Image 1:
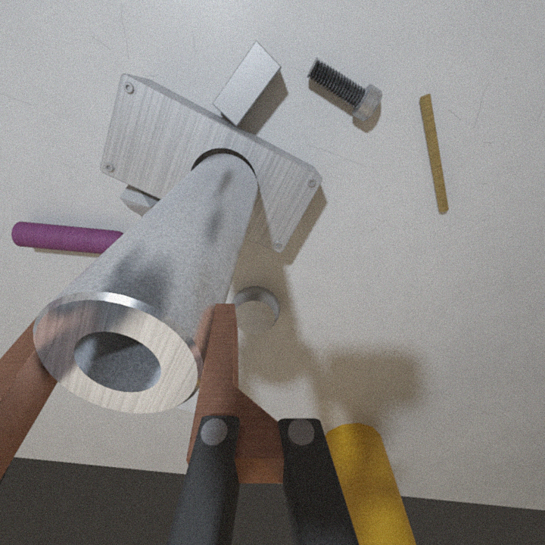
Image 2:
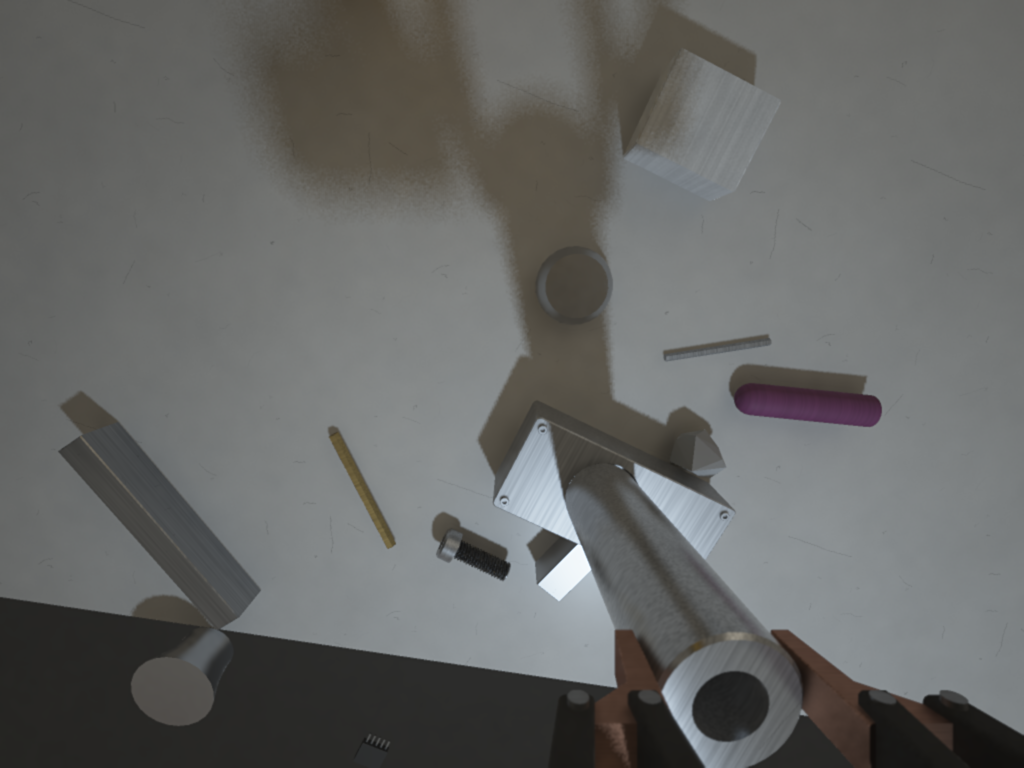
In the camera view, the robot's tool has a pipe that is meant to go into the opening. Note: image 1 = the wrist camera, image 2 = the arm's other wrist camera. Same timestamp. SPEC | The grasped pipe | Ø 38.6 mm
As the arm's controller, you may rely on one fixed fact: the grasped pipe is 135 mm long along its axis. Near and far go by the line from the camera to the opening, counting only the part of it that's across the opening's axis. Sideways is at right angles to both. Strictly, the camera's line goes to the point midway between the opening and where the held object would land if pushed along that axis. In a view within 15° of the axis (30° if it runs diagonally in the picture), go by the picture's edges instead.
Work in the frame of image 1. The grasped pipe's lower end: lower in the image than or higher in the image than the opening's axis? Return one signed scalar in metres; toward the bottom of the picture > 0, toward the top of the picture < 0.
0.0015
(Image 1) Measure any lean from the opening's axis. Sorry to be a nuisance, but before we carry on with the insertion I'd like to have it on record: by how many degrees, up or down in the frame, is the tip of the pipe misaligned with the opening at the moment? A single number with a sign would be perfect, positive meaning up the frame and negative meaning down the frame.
+4.2°
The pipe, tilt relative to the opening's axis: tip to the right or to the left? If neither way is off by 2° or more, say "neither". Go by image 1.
right
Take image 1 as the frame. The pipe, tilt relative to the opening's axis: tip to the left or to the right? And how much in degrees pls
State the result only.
3.0° right
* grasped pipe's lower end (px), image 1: [225, 187]
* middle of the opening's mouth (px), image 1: [223, 184]
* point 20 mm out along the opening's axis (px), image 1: [218, 192]
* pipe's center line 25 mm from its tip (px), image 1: [216, 202]
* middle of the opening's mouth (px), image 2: [603, 498]
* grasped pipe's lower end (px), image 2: [601, 498]
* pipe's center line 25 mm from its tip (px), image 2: [614, 518]
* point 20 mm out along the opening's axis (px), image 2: [610, 517]
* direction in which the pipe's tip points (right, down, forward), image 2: [-0.05, -0.14, 0.99]
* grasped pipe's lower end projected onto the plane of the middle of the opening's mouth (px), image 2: [600, 496]
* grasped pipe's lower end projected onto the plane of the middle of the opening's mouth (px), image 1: [225, 186]
